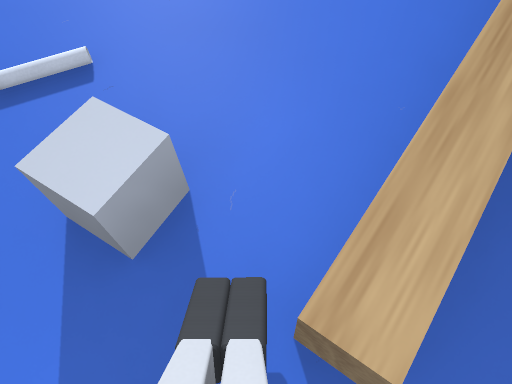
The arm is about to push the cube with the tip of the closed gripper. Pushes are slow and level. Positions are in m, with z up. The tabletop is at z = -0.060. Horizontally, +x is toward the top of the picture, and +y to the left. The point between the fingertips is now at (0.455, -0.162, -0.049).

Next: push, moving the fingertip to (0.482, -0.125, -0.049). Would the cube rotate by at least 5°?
Yes

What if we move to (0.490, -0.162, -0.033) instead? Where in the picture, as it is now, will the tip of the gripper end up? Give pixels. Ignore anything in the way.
(229, 136)

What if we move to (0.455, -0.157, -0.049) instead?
(213, 293)
